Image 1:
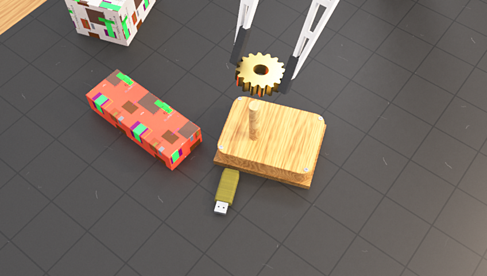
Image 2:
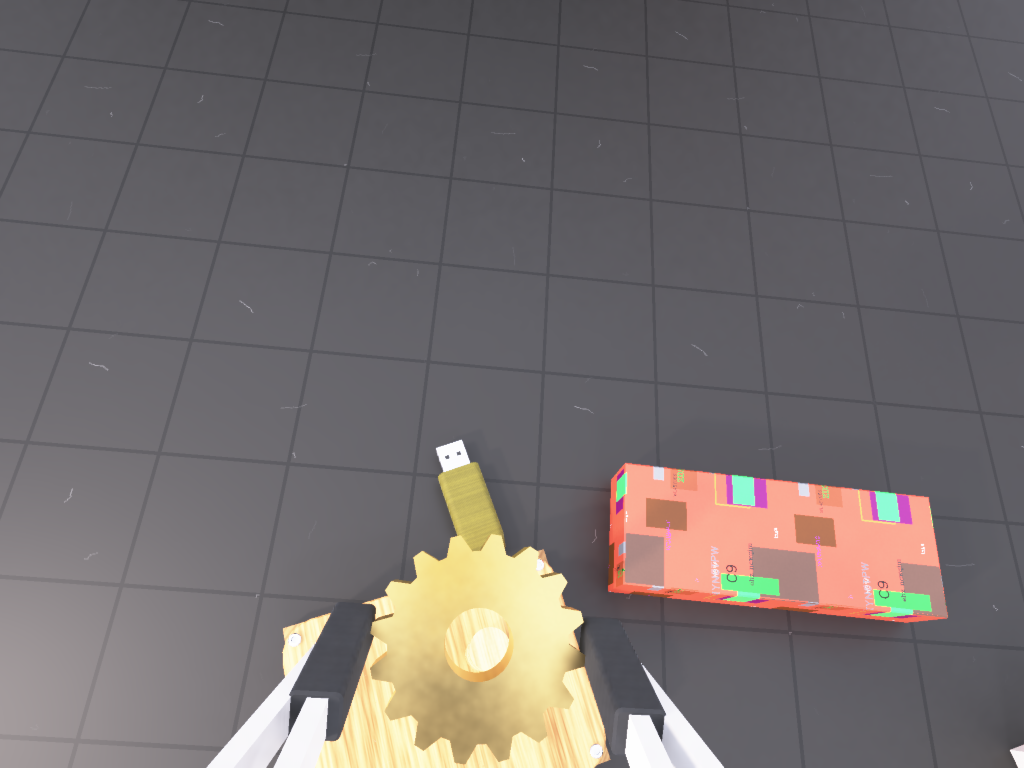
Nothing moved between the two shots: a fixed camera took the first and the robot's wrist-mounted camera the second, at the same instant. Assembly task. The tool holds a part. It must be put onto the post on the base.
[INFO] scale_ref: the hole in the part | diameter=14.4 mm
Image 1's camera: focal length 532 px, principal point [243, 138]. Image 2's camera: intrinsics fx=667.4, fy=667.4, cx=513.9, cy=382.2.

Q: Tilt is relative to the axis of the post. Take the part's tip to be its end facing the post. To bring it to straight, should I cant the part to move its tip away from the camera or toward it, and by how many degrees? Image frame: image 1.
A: Tip away from the camera, 7°
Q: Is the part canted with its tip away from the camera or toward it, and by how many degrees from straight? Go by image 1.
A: Tip toward the camera, 7°
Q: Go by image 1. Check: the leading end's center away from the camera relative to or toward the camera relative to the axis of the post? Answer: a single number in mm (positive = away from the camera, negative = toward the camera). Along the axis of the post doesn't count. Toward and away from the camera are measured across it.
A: -3.9
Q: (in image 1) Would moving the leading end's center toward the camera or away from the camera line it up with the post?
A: Away
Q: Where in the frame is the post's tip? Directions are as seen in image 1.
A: [254, 105]
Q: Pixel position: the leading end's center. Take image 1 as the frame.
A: [259, 79]
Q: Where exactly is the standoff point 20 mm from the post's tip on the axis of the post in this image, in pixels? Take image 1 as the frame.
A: [254, 93]
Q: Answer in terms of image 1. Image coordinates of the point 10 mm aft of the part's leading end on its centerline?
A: [260, 71]
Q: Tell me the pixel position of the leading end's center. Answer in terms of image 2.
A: [477, 637]
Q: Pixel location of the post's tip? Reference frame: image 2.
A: [490, 649]
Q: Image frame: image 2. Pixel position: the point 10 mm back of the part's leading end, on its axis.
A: [478, 643]
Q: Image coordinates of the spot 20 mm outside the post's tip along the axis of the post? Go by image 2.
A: [494, 646]
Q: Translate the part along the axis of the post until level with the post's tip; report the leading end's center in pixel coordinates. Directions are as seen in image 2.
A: [470, 645]
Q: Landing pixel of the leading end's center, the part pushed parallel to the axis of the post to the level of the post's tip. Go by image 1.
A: [258, 108]
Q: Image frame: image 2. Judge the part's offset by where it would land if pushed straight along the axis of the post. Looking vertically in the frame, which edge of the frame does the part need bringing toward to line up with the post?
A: The bottom edge
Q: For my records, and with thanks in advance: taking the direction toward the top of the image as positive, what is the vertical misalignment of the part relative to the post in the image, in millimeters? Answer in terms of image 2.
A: +1.1 mm
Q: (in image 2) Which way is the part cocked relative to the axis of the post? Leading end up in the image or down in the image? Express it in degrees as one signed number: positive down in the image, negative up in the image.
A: -9
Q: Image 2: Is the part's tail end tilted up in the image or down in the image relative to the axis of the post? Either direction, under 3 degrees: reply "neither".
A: Down
